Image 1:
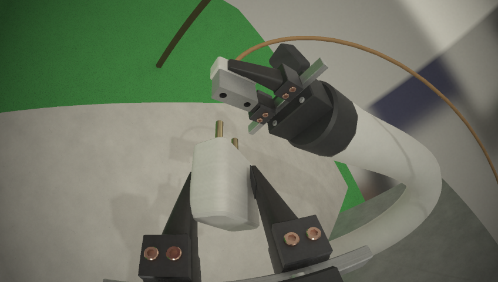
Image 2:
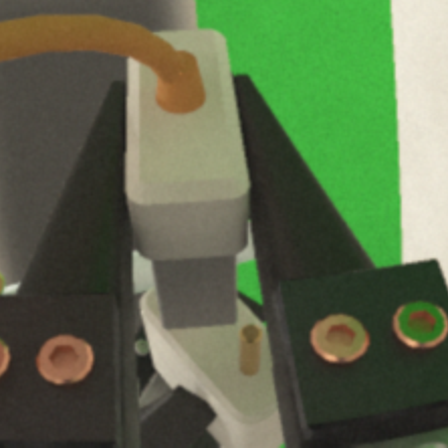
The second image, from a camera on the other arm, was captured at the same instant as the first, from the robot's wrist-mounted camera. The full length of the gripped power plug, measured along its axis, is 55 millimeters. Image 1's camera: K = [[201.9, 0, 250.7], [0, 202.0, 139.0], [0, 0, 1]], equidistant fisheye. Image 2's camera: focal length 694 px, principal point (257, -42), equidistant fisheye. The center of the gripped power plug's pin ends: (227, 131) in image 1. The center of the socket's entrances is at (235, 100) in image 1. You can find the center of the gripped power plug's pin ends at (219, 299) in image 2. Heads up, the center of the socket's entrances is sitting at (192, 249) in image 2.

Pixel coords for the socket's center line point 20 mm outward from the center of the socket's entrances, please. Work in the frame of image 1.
(237, 123)
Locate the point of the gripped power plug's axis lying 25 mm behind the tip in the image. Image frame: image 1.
(227, 168)
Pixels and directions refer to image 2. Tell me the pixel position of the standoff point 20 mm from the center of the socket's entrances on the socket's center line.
(198, 310)
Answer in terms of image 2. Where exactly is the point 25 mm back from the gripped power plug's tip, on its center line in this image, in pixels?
(221, 349)
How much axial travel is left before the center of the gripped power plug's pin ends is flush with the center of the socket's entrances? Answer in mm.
24.3 mm
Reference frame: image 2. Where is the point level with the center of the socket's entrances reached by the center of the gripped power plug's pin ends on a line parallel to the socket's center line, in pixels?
(216, 225)
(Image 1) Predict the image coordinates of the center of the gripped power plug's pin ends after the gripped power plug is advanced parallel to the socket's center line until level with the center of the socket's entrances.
(226, 101)
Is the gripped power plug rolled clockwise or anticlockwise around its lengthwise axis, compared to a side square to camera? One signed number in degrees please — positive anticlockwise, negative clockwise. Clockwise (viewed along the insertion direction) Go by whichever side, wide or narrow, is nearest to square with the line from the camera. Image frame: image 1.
29
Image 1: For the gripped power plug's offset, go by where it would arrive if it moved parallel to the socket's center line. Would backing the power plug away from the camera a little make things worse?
Yes
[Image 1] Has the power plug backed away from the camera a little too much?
Yes
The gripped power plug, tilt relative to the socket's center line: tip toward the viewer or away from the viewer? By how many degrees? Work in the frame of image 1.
2° away
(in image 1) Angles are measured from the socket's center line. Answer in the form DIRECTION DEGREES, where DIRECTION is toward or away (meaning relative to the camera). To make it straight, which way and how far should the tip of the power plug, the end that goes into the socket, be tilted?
toward 2
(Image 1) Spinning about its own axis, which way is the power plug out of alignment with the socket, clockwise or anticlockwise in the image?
It's out clockwise.
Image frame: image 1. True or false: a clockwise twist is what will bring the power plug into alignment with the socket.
False
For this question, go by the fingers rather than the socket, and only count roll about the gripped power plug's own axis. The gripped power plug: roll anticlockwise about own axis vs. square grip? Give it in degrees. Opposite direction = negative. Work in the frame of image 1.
27
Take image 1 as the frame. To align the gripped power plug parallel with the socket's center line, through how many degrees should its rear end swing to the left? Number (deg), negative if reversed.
-3
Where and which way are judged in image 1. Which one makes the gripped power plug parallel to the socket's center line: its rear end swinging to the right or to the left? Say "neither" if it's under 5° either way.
neither
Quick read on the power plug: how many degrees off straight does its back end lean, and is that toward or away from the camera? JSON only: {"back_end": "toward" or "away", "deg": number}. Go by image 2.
{"back_end": "away", "deg": 4}
